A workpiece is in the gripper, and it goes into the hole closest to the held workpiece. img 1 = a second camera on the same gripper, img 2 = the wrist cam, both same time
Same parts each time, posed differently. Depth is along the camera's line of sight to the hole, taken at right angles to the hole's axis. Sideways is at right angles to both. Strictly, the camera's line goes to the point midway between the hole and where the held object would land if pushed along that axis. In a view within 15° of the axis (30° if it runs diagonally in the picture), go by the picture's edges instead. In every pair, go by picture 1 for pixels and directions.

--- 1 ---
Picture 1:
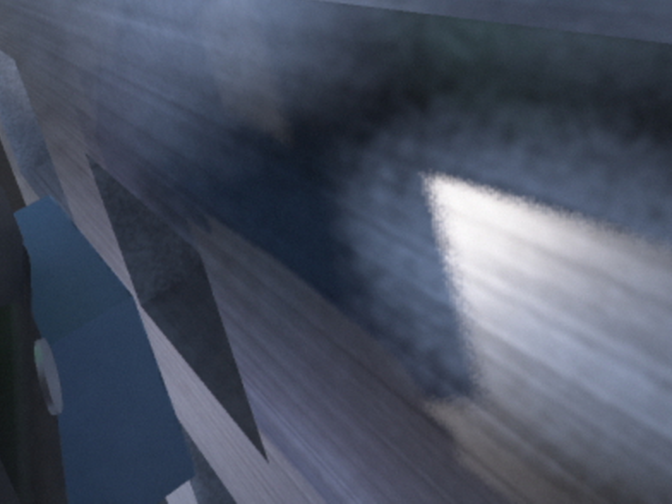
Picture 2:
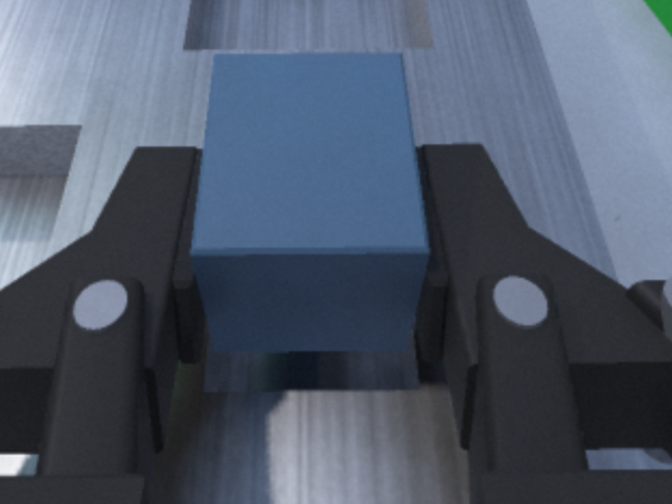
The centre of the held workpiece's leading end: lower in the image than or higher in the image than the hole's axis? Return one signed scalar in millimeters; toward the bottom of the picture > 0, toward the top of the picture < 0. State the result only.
0
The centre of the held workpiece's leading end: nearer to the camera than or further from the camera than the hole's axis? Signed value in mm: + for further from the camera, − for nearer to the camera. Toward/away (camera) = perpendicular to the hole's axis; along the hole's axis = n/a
0
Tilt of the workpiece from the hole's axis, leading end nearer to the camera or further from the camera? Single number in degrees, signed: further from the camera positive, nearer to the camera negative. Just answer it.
0
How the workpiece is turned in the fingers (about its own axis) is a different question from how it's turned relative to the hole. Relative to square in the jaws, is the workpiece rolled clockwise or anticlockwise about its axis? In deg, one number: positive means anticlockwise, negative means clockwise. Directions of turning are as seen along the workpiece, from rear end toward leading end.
0
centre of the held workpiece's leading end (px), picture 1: [114, 314]
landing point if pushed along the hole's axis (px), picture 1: [163, 285]

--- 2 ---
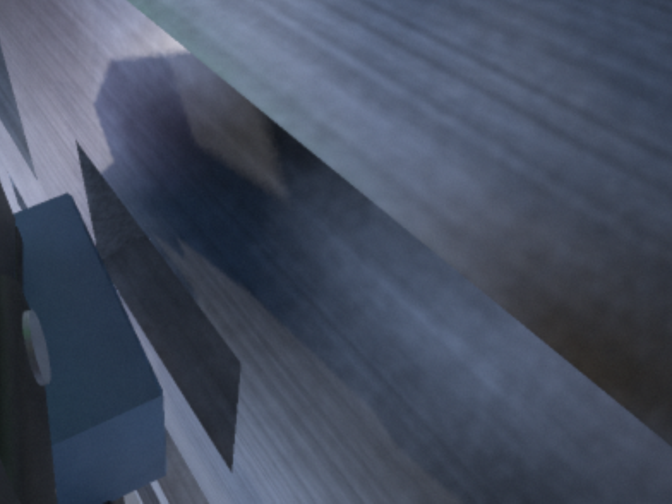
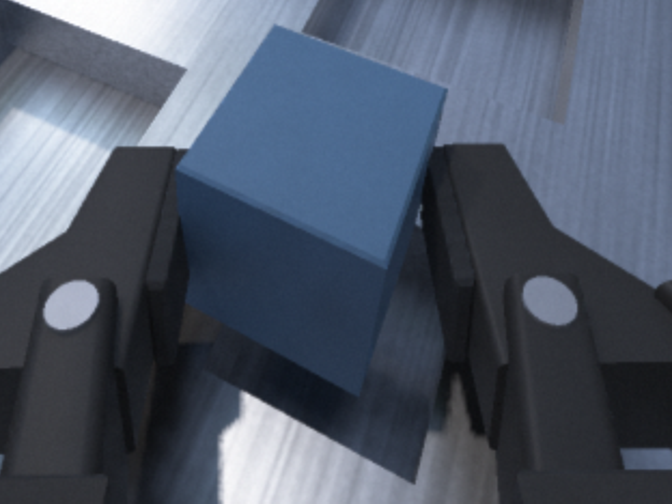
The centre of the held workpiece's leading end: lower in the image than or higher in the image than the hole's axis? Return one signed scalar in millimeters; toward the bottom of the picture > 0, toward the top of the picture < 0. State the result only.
1
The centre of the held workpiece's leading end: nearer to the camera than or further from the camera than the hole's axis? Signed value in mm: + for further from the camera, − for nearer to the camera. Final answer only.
6
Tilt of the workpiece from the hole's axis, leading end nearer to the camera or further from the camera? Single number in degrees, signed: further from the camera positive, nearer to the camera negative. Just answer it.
-2
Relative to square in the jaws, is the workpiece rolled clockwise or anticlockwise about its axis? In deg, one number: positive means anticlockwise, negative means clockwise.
-24
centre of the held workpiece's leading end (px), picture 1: [117, 326]
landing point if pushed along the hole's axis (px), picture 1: [143, 310]

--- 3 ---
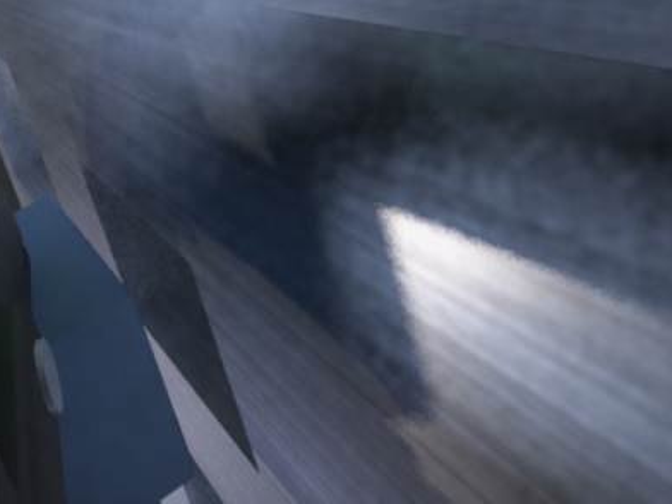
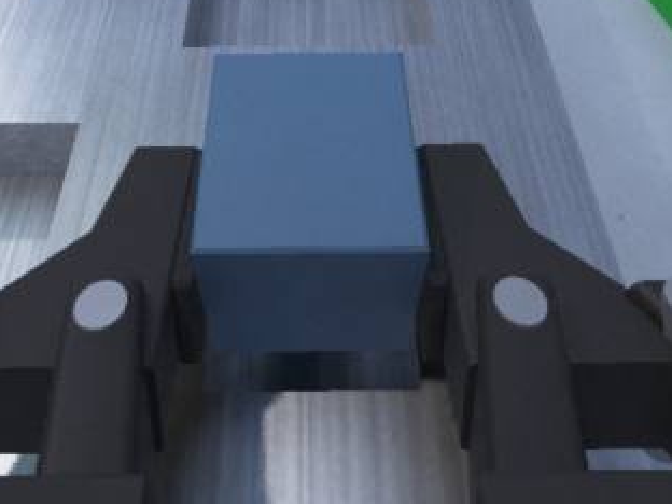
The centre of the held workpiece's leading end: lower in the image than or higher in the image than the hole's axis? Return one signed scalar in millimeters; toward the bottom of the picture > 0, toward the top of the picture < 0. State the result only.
0
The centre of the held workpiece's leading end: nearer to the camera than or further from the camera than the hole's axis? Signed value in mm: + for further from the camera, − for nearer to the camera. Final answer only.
0
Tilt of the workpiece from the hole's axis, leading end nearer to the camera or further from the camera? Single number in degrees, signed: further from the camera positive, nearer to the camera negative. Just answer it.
0
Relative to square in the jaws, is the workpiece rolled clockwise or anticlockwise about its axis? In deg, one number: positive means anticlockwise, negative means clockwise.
0
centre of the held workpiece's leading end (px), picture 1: [114, 315]
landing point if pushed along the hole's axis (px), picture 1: [153, 291]
